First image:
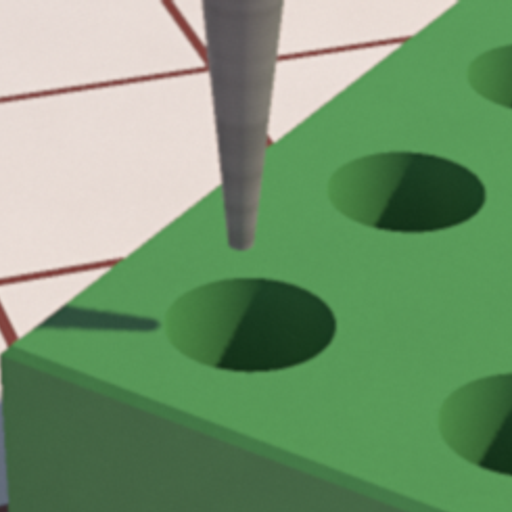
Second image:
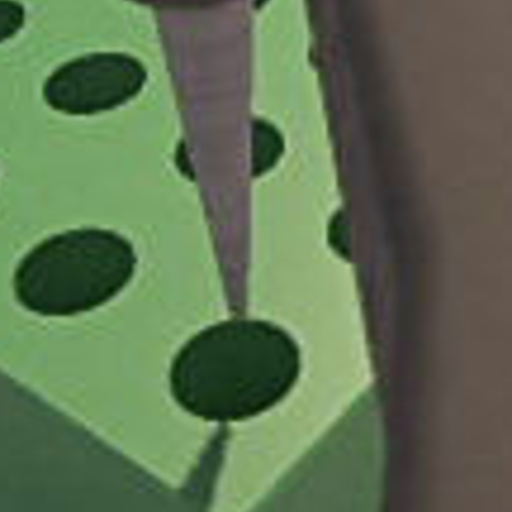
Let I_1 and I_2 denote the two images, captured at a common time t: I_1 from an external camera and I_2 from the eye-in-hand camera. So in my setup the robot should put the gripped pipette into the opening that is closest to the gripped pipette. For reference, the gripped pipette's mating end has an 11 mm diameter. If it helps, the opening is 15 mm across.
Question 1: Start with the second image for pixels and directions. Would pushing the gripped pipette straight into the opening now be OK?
Yes. It's lined up and straight, so push it straight in.
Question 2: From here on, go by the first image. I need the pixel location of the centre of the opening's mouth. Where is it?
[250, 323]
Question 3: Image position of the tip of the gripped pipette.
[240, 243]
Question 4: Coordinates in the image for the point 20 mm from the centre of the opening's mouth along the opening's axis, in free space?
[252, 117]
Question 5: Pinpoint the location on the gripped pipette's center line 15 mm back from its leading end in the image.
[242, 82]
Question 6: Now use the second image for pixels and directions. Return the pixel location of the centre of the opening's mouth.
[235, 368]
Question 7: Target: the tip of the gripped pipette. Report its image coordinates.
[239, 313]
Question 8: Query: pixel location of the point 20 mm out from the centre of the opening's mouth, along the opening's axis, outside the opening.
[217, 227]
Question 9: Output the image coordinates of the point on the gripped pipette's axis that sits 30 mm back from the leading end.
[212, 86]
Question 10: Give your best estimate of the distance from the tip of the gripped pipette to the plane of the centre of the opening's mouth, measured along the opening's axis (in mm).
9.0 mm
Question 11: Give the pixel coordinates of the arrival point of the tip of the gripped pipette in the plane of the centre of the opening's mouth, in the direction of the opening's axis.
[247, 374]
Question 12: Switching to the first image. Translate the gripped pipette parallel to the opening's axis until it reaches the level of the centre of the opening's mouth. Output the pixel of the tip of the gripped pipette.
[240, 333]
